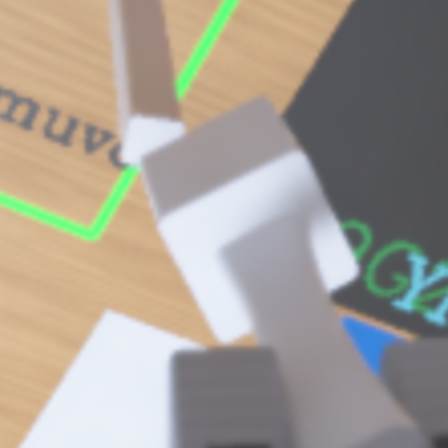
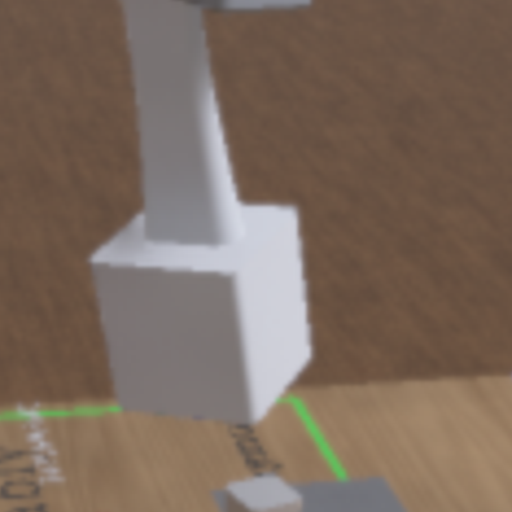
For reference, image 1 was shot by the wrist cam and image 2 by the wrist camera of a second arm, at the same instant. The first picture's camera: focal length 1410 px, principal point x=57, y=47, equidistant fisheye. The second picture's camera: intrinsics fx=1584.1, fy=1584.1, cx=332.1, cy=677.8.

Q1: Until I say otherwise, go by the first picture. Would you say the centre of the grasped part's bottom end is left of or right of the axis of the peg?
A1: right
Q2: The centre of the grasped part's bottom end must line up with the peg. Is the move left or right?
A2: left
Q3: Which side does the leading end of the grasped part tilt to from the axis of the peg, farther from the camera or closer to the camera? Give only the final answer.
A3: farther
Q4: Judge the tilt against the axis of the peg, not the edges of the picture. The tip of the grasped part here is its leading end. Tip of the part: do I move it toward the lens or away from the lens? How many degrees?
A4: Toward the lens, 8°
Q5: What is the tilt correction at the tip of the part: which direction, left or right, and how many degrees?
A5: Right, 6°
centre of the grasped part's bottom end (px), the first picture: x=230, y=183
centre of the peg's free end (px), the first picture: x=153, y=143
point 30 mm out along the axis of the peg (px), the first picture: x=172, y=302
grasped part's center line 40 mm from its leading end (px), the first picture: x=319, y=375
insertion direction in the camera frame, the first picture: [-0.01, -0.45, 0.89]
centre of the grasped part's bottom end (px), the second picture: x=216, y=383
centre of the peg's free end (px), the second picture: x=263, y=492
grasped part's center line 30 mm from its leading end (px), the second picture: x=174, y=90
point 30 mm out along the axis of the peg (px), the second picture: x=278, y=210
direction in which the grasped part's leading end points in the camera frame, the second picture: [0.08, 0.79, 0.61]
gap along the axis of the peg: 9.5 mm
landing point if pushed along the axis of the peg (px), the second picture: x=213, y=464
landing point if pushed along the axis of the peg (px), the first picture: x=220, y=139
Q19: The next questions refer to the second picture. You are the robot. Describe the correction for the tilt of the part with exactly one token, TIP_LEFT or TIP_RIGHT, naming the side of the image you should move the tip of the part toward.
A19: TIP_LEFT
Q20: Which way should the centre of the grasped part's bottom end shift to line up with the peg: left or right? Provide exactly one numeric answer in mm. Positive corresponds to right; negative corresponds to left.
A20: +5.4
